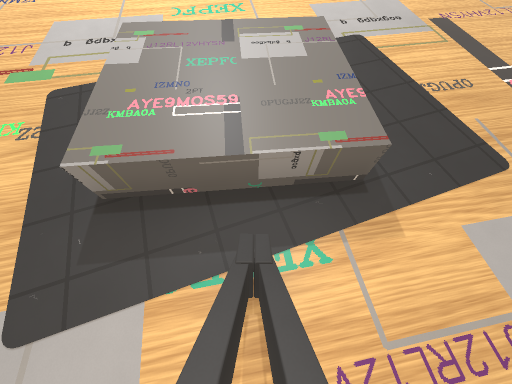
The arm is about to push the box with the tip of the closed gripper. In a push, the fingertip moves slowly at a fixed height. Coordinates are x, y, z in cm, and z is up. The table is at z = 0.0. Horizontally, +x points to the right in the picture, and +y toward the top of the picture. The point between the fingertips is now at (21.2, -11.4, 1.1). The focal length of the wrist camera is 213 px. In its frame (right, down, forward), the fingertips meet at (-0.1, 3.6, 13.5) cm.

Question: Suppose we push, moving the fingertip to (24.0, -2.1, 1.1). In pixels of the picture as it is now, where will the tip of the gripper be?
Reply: (287, 139)

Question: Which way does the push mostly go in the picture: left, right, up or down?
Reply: up

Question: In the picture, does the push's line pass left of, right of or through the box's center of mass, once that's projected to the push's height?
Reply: Right of it

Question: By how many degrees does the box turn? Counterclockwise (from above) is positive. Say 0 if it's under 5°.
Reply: 14

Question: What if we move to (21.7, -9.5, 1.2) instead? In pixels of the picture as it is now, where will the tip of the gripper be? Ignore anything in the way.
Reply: (261, 219)

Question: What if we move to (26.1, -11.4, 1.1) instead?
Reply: (332, 249)

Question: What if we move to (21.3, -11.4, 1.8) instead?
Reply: (256, 246)

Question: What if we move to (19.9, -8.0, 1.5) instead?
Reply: (236, 197)
